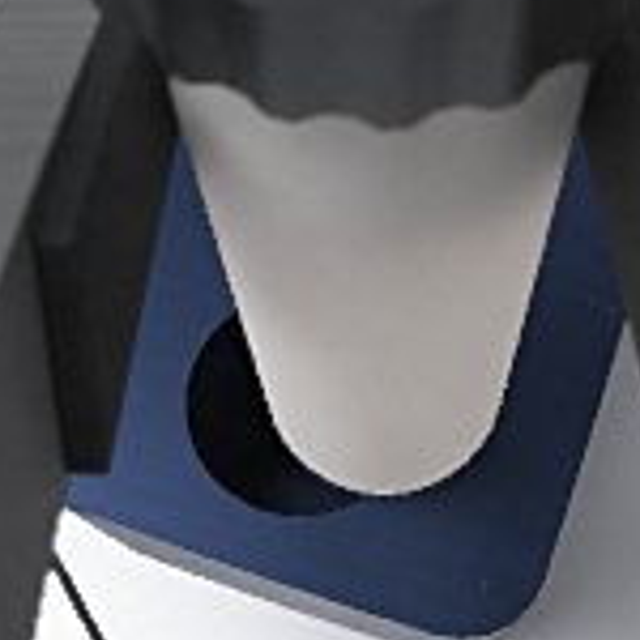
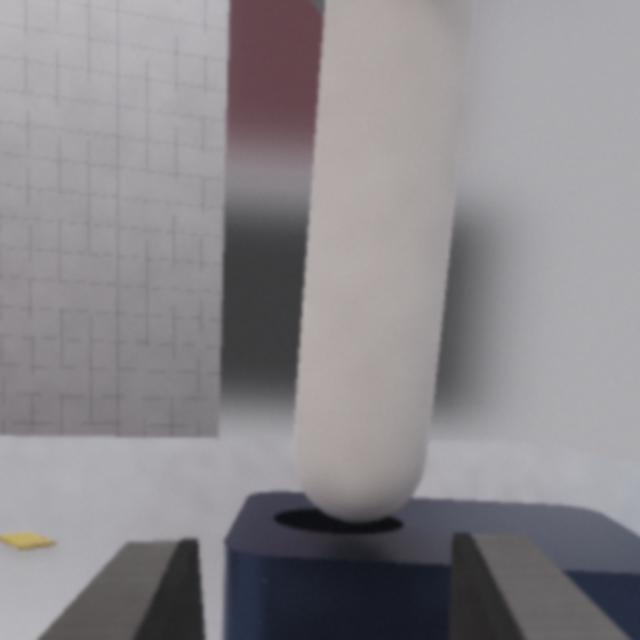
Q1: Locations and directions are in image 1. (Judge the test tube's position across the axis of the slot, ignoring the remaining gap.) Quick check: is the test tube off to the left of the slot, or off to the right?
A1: It's off to the right.
